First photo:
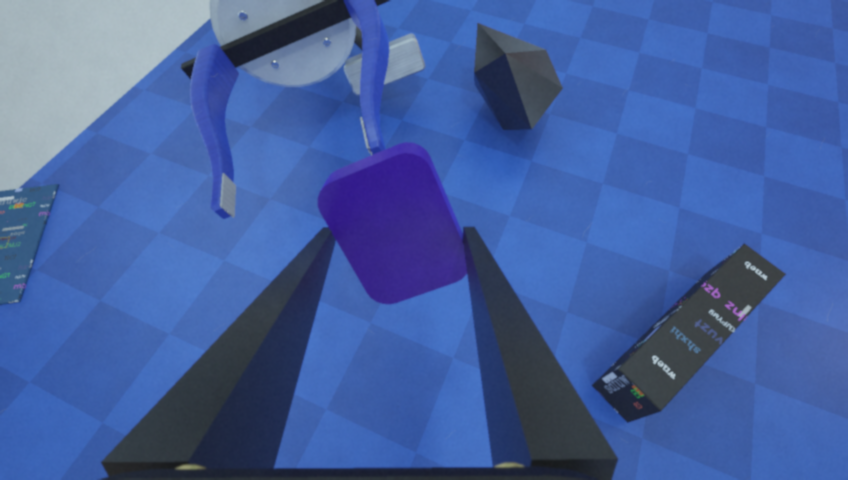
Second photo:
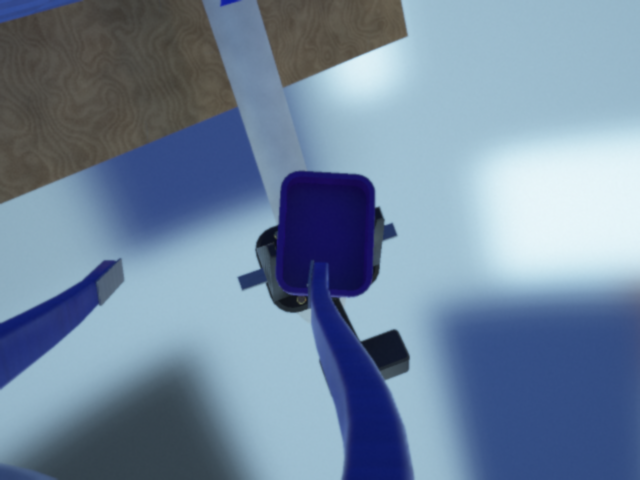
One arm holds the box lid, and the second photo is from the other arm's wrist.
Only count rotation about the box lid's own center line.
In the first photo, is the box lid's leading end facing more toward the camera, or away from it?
away

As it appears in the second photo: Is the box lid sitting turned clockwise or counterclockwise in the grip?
clockwise

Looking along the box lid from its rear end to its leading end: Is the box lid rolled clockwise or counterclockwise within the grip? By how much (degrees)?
counterclockwise, 22°

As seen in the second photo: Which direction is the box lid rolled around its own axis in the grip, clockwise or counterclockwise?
clockwise
